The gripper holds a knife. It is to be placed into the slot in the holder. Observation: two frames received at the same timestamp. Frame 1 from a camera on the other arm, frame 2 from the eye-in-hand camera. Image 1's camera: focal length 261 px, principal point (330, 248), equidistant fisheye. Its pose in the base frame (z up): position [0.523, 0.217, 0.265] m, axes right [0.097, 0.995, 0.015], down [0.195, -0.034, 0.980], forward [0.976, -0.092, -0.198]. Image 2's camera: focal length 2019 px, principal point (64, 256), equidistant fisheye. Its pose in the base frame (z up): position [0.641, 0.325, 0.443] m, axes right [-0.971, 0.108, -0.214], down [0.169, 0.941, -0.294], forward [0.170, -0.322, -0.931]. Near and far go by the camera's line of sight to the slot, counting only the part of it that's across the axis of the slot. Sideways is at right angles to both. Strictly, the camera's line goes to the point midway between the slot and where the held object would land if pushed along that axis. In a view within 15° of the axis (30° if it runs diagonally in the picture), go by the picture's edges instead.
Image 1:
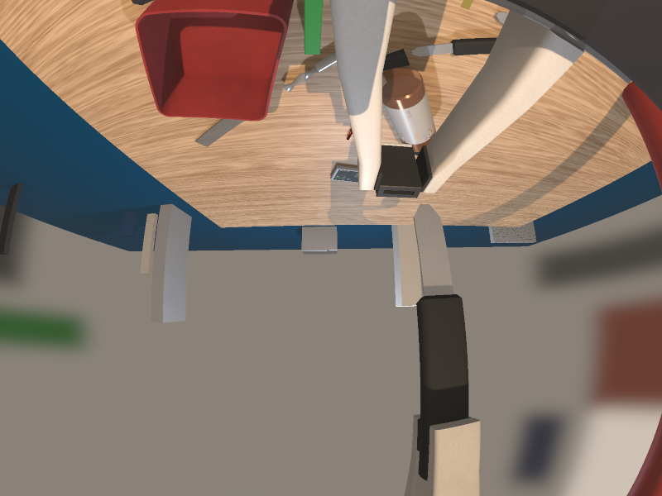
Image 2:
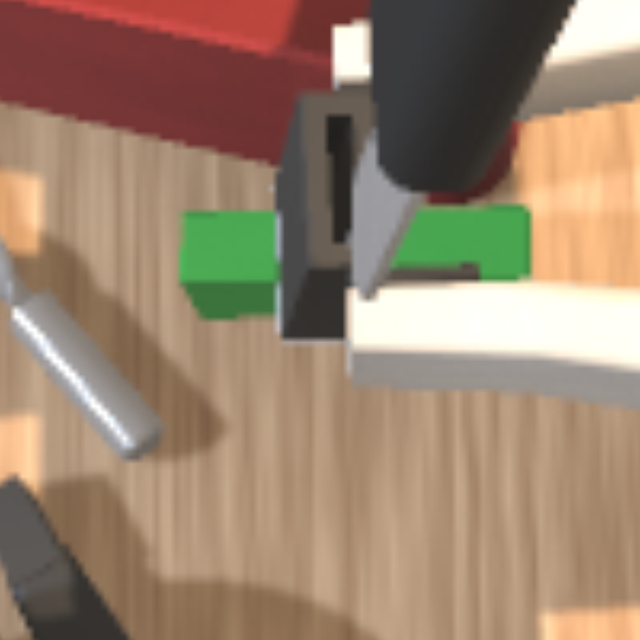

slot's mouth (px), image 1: (399, 192)
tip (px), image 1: (424, 204)
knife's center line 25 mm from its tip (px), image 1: (432, 248)
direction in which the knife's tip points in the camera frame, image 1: [0.01, -0.91, 0.40]
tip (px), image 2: (354, 261)
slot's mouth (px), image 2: (343, 177)
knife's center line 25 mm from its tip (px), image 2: (386, 185)
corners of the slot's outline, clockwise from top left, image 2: (325, 114), (352, 114), (360, 242), (333, 242)
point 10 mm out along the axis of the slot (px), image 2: (354, 146)
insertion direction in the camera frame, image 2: [0.00, 0.32, 0.95]
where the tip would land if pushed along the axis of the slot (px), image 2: (346, 279)
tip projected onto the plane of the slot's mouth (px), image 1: (422, 193)
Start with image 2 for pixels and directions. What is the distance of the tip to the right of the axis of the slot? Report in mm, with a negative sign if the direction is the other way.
4.9
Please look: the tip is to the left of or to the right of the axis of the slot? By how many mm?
4.9 mm right
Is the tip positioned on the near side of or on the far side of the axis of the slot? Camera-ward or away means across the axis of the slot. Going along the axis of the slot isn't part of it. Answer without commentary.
near side
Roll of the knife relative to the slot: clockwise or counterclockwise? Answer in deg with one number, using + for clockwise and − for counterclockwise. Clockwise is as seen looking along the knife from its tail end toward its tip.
-1
